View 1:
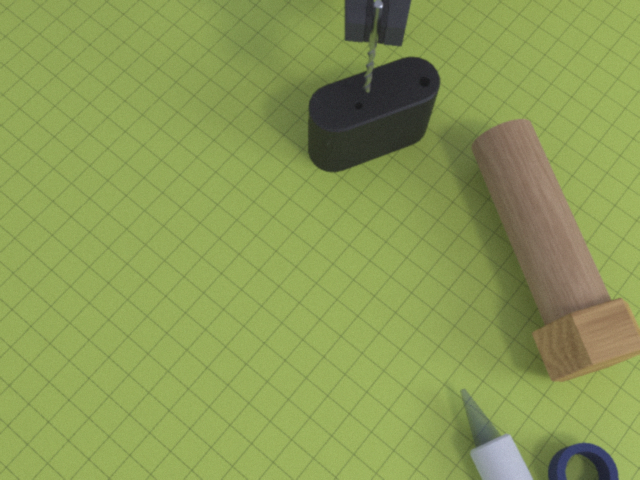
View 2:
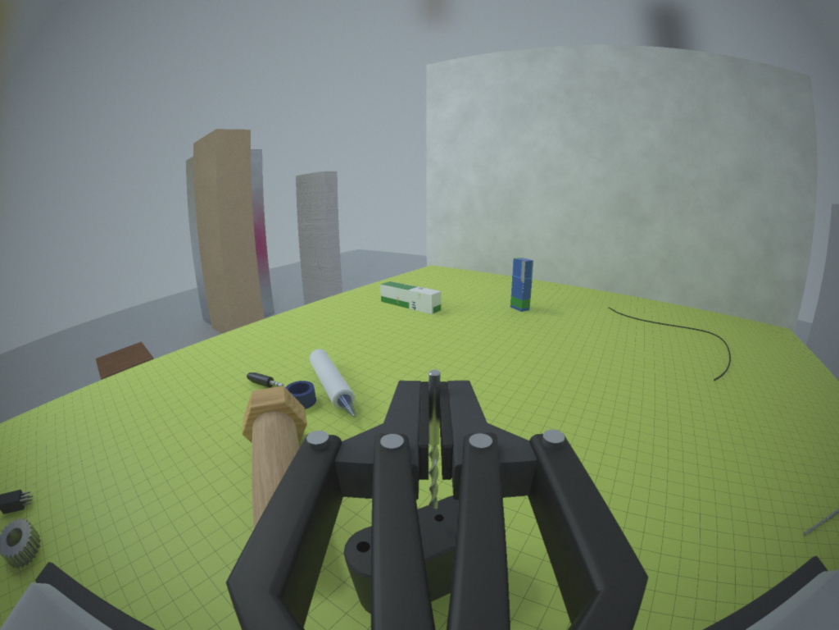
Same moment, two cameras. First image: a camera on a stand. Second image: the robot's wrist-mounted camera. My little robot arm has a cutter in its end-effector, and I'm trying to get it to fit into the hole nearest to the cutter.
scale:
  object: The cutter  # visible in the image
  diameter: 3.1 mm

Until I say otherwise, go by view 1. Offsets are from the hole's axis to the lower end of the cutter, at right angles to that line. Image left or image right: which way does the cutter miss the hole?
Image right

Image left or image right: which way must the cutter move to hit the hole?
Image left

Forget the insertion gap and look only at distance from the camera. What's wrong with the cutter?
Too far from the camera.

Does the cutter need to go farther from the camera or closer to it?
Closer to the camera, by 2 mm.
